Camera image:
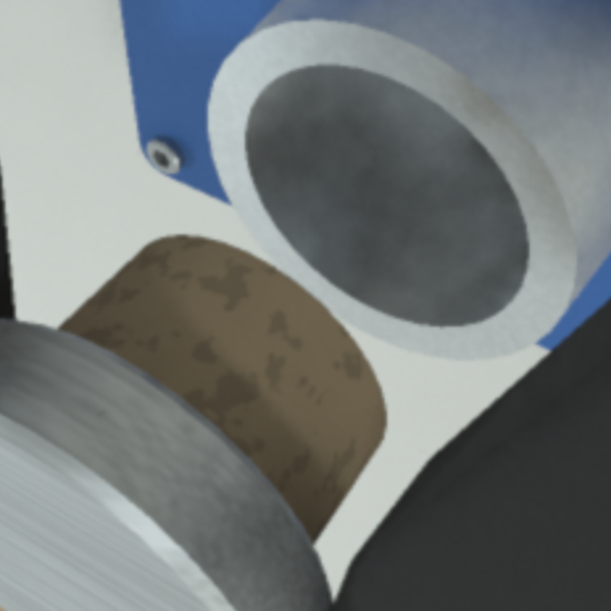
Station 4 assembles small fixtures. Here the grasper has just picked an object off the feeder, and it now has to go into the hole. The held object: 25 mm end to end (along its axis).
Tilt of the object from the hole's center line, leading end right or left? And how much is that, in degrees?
0°
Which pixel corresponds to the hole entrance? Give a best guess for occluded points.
(379, 204)
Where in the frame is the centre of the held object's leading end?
(252, 356)
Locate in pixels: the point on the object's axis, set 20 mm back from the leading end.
(102, 533)
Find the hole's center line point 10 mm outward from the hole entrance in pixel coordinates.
(313, 282)
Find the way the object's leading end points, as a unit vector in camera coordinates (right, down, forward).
[0.62, -0.73, 0.30]
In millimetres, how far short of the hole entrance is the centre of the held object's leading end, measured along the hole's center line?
18.7 mm
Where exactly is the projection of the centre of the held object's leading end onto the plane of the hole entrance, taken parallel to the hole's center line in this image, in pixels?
(379, 206)
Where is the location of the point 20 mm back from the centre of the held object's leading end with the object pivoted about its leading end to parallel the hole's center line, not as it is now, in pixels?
(102, 533)
